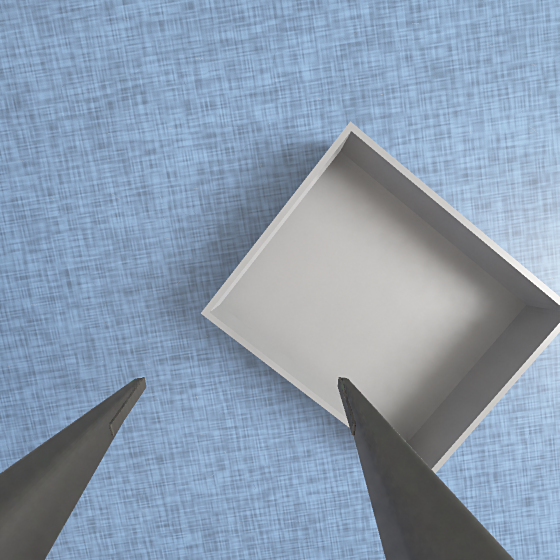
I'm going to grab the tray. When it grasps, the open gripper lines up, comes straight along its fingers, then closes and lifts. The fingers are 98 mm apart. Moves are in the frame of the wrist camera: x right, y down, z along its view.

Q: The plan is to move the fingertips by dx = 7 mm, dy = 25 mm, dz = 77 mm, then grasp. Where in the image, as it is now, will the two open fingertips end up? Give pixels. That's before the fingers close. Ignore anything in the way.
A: (202, 376) and (325, 376)

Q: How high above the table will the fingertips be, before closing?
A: -6 mm

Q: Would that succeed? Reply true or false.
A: false

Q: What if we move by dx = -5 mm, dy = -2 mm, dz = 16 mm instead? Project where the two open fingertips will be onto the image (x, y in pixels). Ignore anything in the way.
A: (151, 368) and (323, 367)

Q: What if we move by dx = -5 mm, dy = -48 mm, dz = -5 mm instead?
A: (130, 287) and (328, 286)
